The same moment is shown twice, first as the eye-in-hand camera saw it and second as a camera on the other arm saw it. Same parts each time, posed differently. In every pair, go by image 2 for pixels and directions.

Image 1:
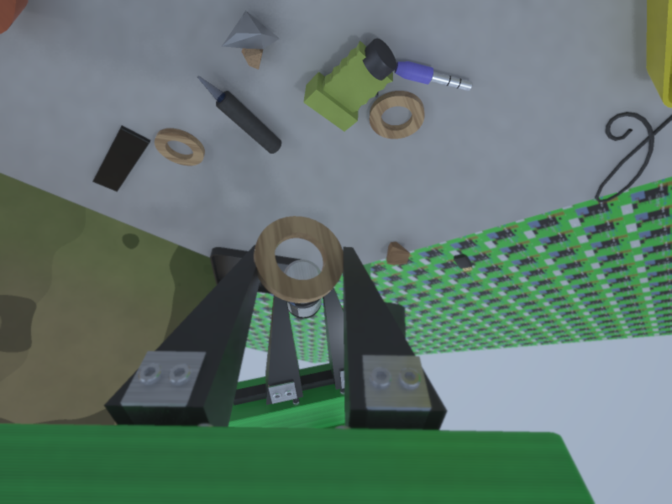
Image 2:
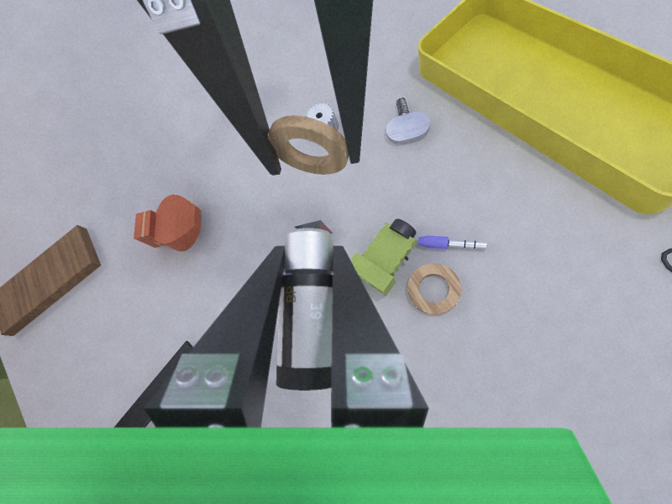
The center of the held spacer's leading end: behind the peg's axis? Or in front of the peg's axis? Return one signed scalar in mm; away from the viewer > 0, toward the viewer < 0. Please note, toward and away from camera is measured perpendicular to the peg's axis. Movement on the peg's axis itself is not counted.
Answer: -3
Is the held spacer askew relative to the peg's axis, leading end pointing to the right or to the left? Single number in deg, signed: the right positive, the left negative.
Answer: -13.7
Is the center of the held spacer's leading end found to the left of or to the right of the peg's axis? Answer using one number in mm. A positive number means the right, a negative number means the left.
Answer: -2
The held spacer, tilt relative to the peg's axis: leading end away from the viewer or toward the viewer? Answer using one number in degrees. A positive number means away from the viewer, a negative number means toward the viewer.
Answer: -2.7
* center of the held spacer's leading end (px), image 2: [307, 153]
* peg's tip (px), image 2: [309, 233]
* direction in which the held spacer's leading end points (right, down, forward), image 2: [-0.23, 0.94, -0.26]

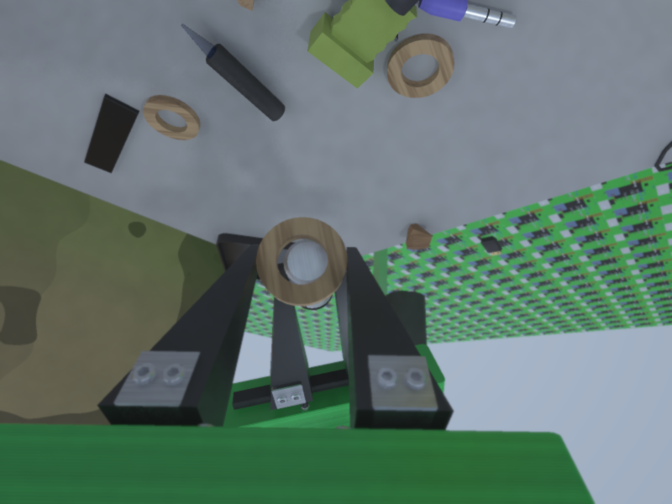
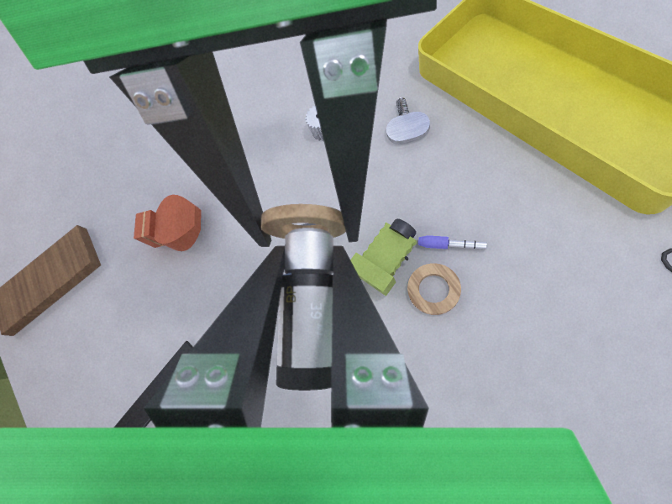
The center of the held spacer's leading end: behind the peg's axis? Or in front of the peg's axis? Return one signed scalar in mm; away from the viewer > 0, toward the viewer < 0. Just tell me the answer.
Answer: -1
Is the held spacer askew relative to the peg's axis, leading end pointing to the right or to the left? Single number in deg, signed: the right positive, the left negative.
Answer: 0.2
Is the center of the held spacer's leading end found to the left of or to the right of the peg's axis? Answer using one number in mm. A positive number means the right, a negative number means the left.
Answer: -2
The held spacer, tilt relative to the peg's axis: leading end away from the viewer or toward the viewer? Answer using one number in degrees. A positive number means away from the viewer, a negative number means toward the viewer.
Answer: -0.3
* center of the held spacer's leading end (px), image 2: [304, 230]
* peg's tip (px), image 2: [309, 233]
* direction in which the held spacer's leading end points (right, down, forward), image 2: [0.00, 0.98, -0.21]
